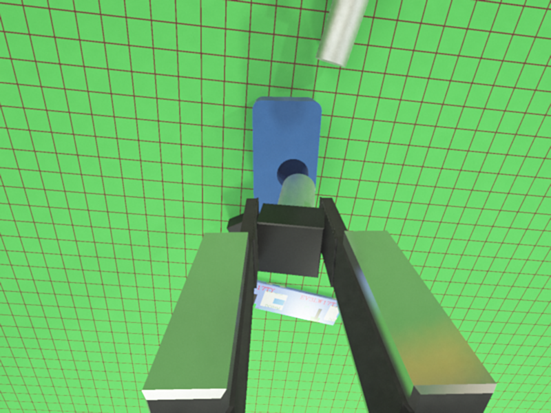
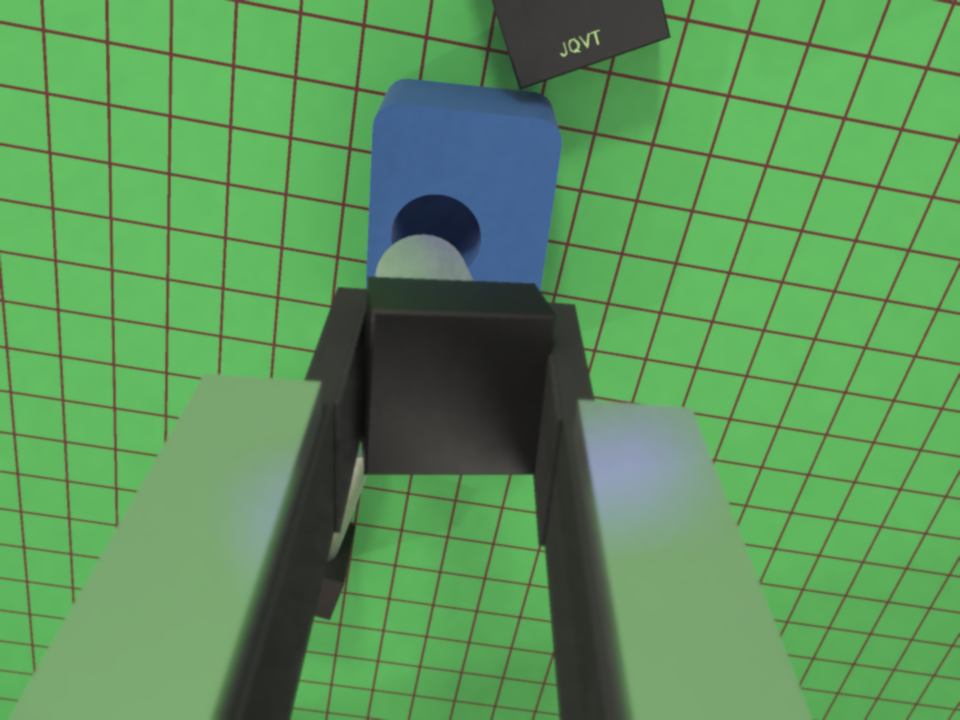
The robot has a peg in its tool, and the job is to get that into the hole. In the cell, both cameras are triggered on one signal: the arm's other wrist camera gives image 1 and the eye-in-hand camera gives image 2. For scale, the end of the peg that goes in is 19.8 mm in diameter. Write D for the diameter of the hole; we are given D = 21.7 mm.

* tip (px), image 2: [421, 279]
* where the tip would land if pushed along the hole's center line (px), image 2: [428, 236]
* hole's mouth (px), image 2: [436, 237]
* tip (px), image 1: [298, 188]
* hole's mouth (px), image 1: [292, 174]
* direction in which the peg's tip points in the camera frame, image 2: [-0.16, -0.39, 0.91]
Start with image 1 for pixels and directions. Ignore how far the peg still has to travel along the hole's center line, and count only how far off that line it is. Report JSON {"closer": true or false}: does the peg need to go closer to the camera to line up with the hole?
{"closer": true}
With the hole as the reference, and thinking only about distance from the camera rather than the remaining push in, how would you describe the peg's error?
Further from the camera than the target
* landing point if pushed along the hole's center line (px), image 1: [295, 174]
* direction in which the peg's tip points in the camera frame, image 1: [0.14, -0.52, 0.84]
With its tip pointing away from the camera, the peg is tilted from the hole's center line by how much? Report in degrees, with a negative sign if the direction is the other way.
-4
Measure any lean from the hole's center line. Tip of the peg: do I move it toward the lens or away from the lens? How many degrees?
Away from the lens, 4°
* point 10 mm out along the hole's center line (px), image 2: [433, 253]
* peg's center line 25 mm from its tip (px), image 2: [434, 321]
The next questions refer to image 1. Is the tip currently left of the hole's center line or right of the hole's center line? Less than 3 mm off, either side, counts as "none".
none
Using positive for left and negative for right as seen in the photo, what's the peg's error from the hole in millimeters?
-1.7 mm
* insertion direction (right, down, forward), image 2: [0.01, -0.48, 0.88]
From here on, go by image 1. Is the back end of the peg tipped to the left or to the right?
left
